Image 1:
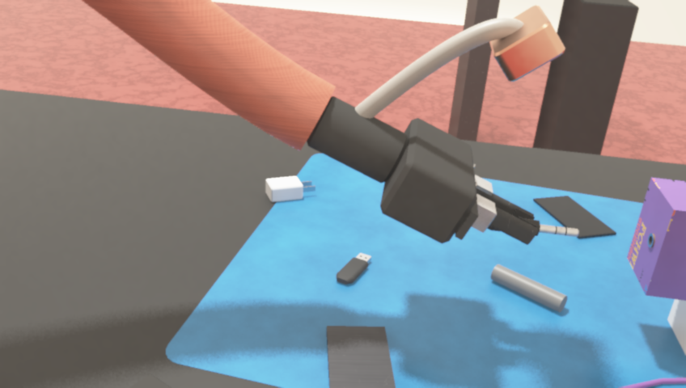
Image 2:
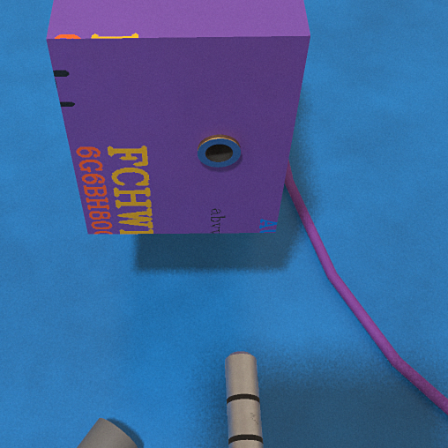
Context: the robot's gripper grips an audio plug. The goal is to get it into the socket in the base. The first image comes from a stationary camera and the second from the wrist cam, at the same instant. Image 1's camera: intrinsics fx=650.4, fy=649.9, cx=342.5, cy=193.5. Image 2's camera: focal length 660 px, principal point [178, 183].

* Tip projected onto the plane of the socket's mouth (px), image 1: [651, 242]
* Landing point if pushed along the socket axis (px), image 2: [227, 153]
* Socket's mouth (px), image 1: [650, 240]
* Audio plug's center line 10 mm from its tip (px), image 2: [243, 405]
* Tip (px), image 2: [240, 355]
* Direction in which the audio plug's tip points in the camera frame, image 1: [0.99, 0.12, -0.09]
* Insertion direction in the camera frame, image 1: [0.99, 0.12, -0.09]
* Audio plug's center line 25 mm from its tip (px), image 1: [544, 229]
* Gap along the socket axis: 54 mm
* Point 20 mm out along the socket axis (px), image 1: [623, 237]
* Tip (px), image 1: [578, 233]
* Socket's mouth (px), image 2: [219, 153]
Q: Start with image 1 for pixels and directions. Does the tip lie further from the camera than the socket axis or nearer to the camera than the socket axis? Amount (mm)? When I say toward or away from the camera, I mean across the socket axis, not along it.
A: Nearer, 2 mm
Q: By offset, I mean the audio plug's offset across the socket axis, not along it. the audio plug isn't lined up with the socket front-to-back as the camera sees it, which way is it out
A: forward, toward the camera
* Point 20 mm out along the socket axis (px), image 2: [222, 217]
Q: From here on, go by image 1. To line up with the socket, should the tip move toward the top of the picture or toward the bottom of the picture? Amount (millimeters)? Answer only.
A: Up, 1 mm
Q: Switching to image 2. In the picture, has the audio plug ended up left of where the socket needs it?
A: No
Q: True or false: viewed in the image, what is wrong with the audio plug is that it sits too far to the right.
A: True
